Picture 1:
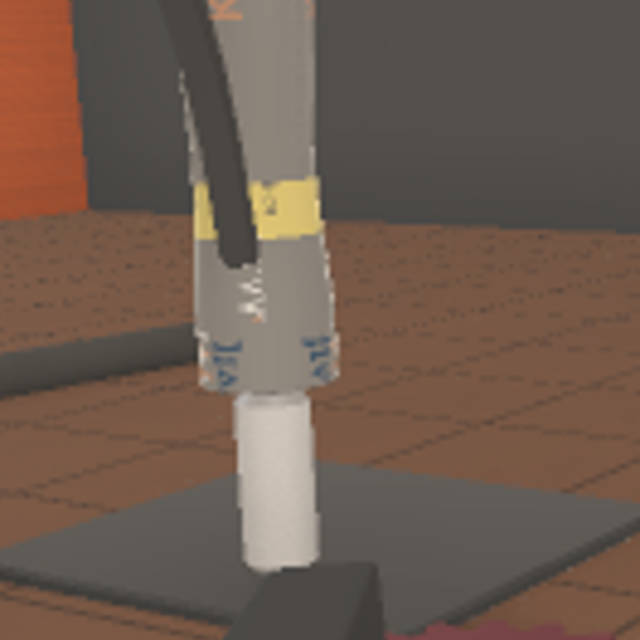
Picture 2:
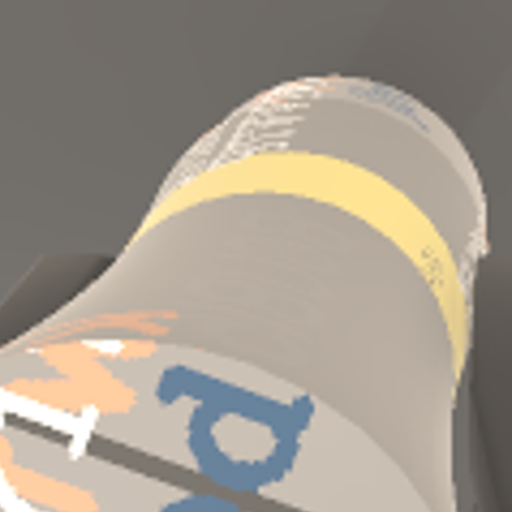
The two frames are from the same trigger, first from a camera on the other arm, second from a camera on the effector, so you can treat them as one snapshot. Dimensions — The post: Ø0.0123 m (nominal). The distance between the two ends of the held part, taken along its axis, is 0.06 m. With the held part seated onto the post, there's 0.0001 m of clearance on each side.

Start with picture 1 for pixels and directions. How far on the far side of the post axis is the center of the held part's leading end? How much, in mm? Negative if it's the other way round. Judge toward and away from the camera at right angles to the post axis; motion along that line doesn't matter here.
0
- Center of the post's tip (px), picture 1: (271,389)
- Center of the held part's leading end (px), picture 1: (270,381)
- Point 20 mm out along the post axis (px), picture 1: (263,264)
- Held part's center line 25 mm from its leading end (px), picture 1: (258,223)
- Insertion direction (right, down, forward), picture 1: [0.02, 0.95, 0.30]
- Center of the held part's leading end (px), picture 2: (335,225)
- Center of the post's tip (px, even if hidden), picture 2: (337,221)
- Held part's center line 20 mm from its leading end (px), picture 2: (297,308)
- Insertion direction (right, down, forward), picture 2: [0.00, -0.11, 0.99]
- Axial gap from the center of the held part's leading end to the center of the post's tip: 1 mm
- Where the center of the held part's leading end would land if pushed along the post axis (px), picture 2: (337,221)
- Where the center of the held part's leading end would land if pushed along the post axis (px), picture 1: (271,389)
